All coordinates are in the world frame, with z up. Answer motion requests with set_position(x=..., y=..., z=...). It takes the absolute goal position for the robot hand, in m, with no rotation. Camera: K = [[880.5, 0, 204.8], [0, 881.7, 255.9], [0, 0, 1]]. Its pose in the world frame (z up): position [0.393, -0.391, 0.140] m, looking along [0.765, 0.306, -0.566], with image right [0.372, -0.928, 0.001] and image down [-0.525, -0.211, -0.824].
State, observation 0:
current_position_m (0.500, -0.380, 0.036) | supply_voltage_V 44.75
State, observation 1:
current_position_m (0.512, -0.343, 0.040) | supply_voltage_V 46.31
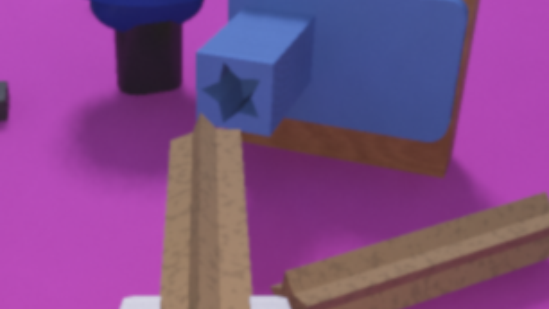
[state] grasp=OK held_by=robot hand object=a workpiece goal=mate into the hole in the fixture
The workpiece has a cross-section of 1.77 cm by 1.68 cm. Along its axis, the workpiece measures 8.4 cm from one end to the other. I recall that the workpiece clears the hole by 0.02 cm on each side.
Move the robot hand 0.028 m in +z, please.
set_position(x=0.512, y=-0.343, z=0.068)

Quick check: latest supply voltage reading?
46.31 V

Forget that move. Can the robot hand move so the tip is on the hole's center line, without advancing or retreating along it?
set_position(x=0.512, y=-0.339, z=0.041)
